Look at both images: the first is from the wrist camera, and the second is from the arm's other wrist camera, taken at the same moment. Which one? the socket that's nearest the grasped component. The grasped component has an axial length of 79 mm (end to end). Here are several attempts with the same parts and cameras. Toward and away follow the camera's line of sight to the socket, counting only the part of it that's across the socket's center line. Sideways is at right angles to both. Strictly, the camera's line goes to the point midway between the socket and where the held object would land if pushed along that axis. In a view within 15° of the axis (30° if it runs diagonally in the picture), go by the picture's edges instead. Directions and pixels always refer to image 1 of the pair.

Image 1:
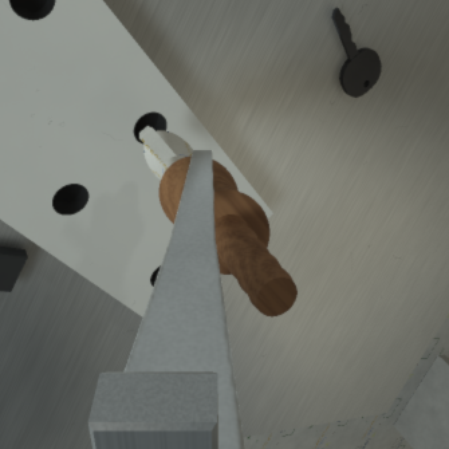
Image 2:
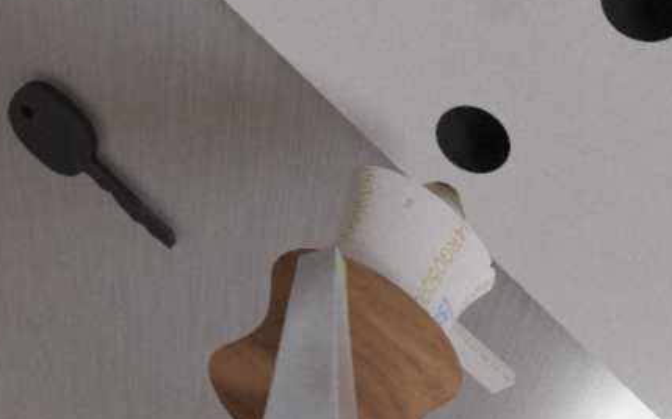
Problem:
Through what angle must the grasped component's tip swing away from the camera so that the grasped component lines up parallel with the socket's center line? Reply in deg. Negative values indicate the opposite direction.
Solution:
-3
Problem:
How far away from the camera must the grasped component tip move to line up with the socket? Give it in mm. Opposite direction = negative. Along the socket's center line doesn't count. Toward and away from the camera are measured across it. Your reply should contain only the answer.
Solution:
+1.0
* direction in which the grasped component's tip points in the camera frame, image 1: [-0.44, -0.40, 0.81]

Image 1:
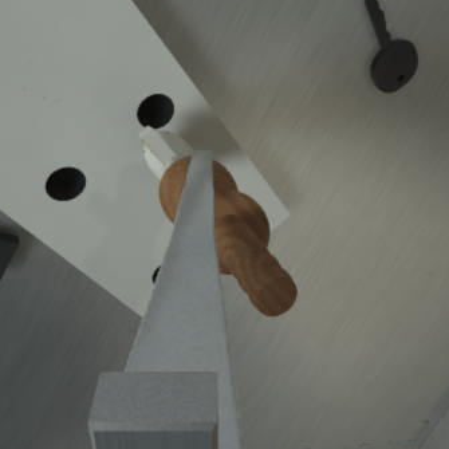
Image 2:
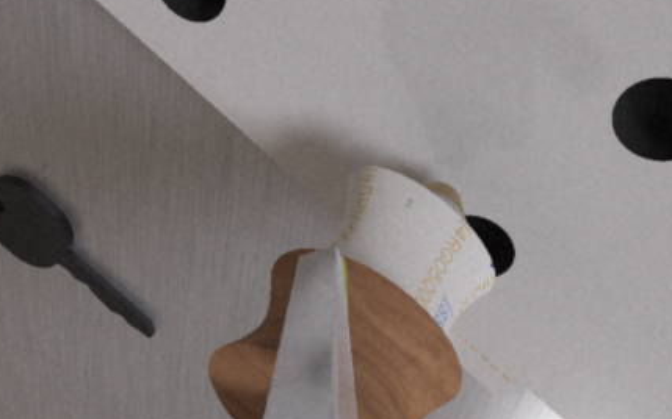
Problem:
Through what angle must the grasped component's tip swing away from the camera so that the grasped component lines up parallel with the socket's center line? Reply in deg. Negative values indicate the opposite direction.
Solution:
0
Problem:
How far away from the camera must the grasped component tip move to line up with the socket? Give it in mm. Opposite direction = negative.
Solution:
-12.5
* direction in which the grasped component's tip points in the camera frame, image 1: [-0.44, -0.40, 0.81]
